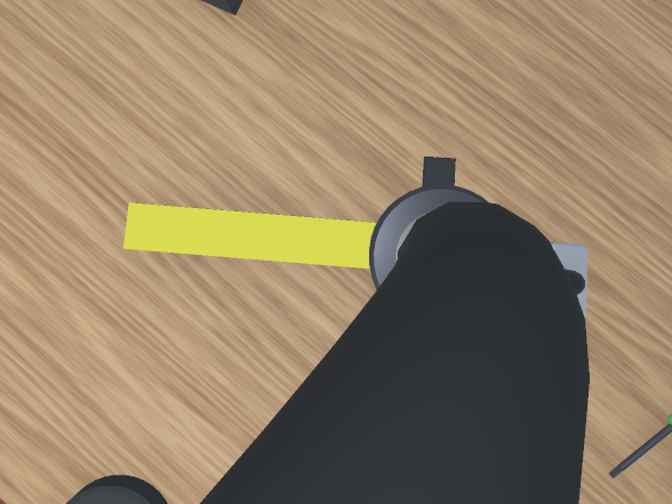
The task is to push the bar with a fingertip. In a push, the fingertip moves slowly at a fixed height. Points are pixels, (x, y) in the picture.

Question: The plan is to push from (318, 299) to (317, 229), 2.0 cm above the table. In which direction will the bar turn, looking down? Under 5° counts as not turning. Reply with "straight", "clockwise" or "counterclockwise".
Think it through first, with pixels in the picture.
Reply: In the picture, it goes mostly up.
The center of mass is at (263, 235).
The push's line passes right of the center of mass.
Pushing up, right of the center of mass, turns it counterclockwise.
Answer: counterclockwise
